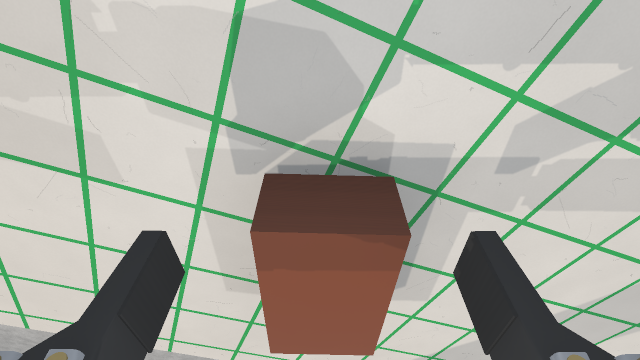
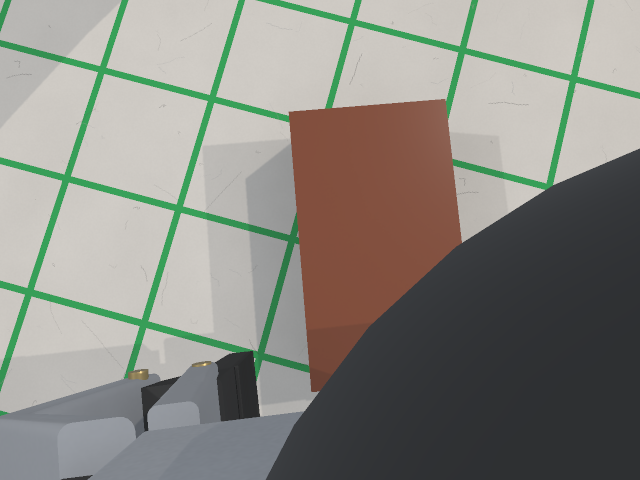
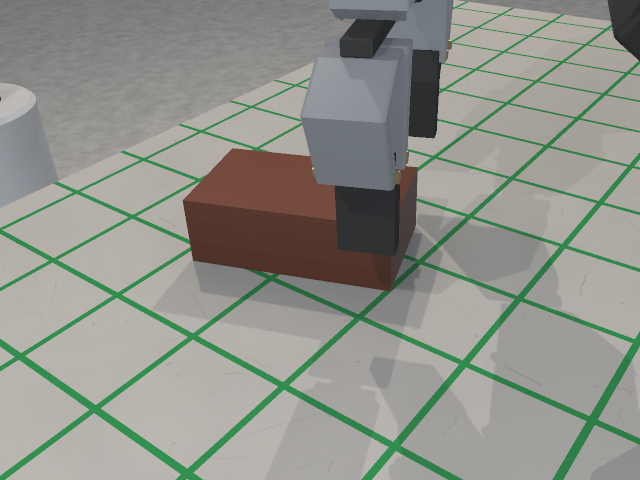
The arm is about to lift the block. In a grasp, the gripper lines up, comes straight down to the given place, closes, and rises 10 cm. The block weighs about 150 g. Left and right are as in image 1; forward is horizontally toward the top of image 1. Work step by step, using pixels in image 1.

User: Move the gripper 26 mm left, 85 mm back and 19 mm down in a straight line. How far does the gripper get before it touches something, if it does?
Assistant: Path of the gripper's tip: (318, 252) to (272, 321)
Height above the table: 36 mm to 17 mm
After 64 mm, a finger hits the block at (385, 316).
Answer: About 64 mm
